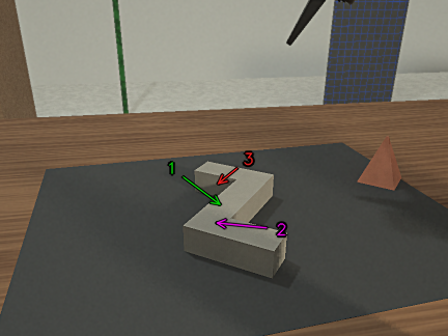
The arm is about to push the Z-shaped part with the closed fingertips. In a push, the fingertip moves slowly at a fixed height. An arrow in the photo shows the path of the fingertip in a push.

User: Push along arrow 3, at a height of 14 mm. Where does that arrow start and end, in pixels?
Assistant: From (237, 168) to (218, 183)

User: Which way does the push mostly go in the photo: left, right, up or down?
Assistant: left

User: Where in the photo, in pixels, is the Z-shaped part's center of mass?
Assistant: (233, 208)

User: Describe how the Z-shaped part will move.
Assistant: It slides, and turns counterclockwise by about 10° (seen from above).
